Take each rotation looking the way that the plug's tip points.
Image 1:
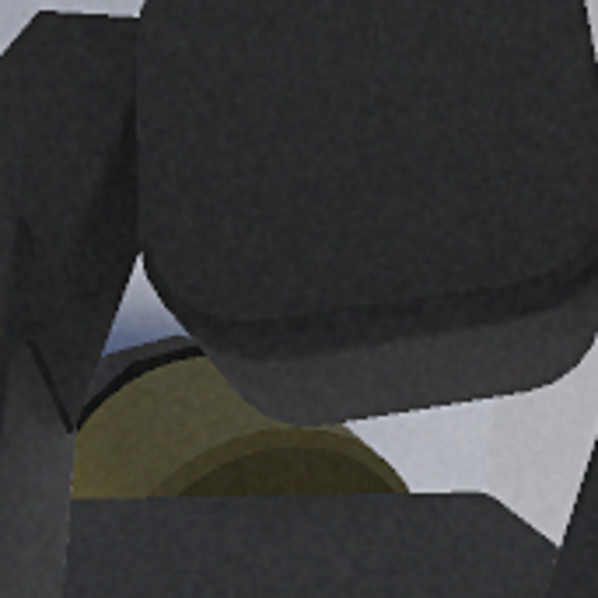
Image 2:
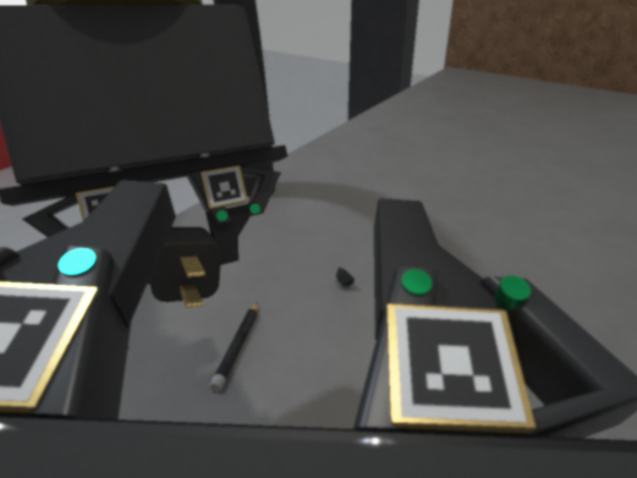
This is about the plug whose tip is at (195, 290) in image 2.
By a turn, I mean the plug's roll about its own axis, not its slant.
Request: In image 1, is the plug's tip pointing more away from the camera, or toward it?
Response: Away
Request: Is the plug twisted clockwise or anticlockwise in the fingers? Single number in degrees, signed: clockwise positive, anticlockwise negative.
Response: -13
